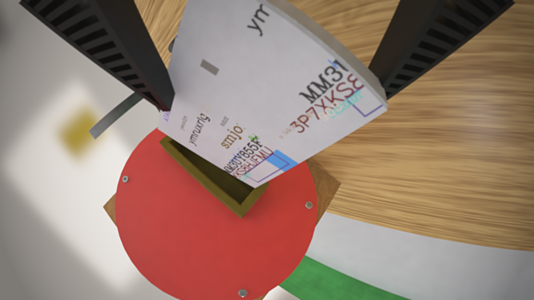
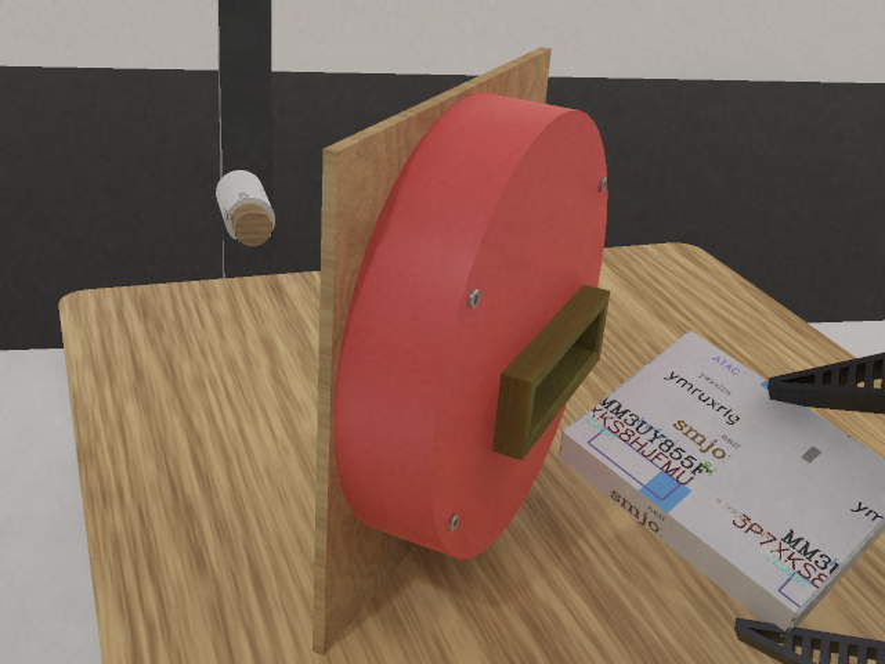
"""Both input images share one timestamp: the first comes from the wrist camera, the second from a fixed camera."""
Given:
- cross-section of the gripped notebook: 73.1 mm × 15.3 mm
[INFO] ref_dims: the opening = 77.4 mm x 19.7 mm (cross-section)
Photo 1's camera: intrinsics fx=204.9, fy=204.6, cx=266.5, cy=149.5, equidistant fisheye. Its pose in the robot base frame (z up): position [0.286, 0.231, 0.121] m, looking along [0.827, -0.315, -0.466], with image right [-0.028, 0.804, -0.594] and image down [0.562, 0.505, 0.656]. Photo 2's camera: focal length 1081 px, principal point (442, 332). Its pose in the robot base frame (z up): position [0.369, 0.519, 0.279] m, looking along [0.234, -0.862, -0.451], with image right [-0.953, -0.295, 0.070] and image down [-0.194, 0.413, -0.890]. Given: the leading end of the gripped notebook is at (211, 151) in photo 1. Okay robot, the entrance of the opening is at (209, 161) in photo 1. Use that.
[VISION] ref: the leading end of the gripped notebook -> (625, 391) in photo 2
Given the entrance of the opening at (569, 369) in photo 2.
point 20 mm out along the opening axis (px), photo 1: (206, 148)
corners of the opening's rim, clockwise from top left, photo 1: (168, 141), (186, 126), (257, 184), (240, 204)
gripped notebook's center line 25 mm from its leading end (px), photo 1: (224, 132)
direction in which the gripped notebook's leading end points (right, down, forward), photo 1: [-0.50, 0.40, 0.77]
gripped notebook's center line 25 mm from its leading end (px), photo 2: (678, 430)
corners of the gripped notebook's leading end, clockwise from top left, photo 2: (561, 431), (688, 331), (681, 355), (557, 454)
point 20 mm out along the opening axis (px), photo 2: (619, 383)
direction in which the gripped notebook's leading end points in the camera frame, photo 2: [-0.69, -0.53, 0.49]
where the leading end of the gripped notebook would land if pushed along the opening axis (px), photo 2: (565, 374)
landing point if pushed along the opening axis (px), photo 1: (214, 166)
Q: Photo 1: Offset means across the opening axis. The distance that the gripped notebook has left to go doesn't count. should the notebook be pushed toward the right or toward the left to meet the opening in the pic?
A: toward the left
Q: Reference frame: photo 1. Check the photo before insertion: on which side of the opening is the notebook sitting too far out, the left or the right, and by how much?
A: The right, 2.5 mm
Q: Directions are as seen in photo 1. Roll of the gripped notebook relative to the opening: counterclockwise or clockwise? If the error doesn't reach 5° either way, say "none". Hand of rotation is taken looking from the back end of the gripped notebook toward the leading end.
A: counterclockwise
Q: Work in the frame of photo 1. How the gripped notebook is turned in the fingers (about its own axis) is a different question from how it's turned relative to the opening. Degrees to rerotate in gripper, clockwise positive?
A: -19.9°
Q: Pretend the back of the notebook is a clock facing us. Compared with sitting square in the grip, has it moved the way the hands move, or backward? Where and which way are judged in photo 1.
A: It has moved the way the hands move, 19.9°.
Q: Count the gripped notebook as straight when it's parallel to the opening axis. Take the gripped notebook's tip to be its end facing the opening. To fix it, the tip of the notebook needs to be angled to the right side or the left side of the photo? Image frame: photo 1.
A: It needs to be angled to the right side.
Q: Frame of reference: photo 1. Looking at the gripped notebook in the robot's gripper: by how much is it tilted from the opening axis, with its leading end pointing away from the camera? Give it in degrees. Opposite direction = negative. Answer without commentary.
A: 8.8
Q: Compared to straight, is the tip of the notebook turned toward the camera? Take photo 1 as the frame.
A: No
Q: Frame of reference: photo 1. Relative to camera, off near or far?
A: Near
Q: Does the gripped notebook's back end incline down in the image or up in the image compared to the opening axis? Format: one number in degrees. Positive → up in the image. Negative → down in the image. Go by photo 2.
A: -19.3
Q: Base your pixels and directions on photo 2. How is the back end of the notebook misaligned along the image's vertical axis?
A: Tilted down
